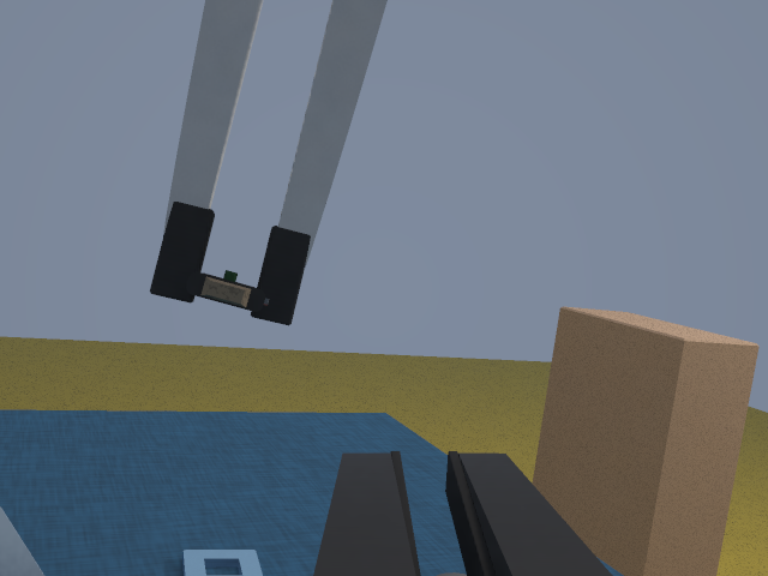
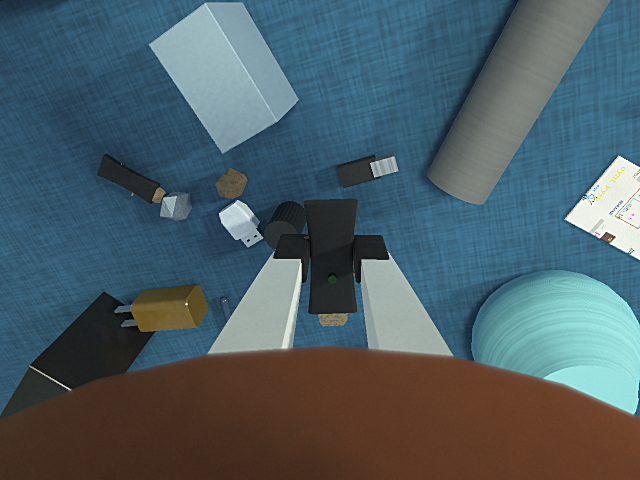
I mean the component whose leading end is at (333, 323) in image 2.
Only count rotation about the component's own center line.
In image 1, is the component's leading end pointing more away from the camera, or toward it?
toward
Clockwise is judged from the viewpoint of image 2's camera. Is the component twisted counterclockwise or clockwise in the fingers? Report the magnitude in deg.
2° counterclockwise
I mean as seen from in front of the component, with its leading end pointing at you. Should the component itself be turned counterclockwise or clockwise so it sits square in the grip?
counterclockwise
